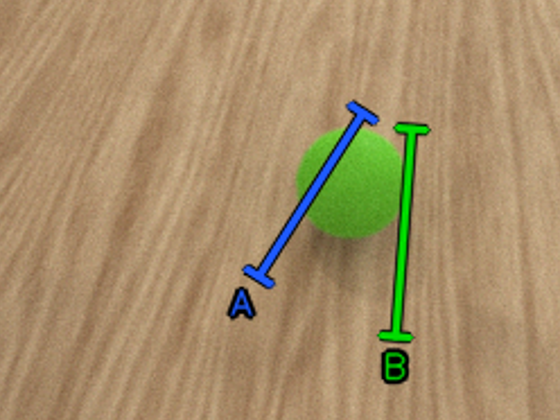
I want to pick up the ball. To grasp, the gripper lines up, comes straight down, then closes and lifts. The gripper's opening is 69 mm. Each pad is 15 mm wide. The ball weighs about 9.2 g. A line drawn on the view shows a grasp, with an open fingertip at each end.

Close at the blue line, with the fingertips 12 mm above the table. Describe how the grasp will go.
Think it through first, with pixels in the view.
Open fingertips: [258, 276] and [362, 113]
Way in: clear.
The fingers overlap it by 18 mm from their tips.
Width at the pads: 29 mm
Once gripped, the pads press on it about 10° from head-on.
Weight: about 9.2 g
Center of mass: [351, 183], 9 mm horizontally from the middle of where it's gripped
The pads can hold that.
Answer: It's held firmly, and lifts cleanly.
